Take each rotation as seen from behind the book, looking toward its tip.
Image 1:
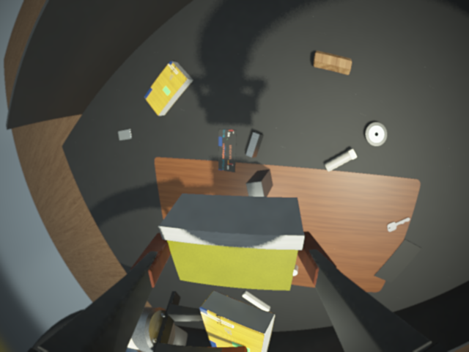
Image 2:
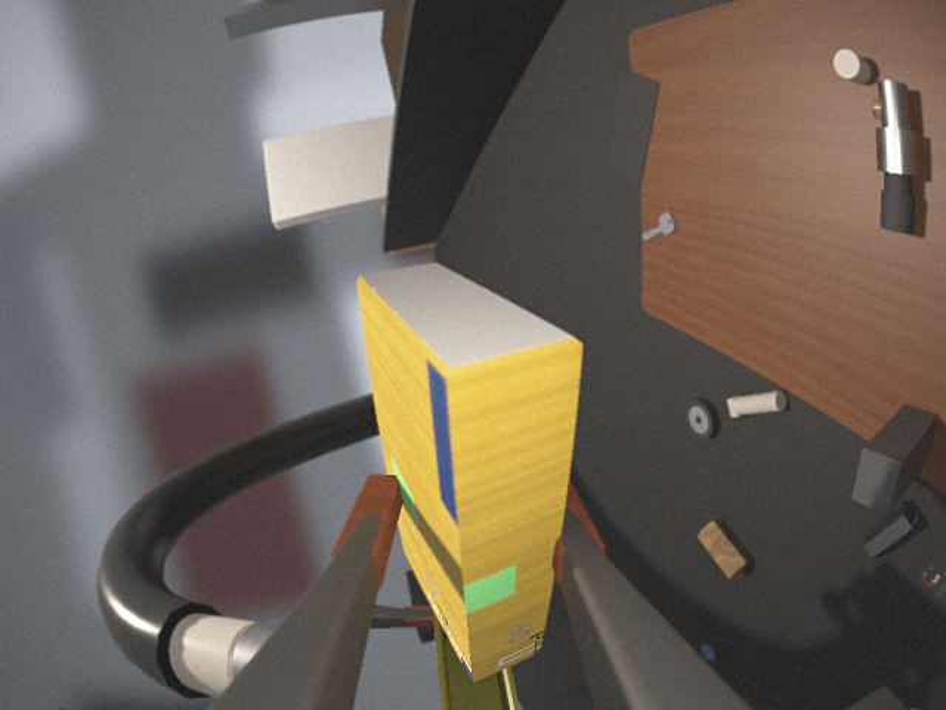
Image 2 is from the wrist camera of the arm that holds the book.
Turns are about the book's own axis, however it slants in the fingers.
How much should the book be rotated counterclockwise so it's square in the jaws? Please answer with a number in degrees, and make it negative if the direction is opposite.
-24
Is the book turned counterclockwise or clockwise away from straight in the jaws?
Counterclockwise
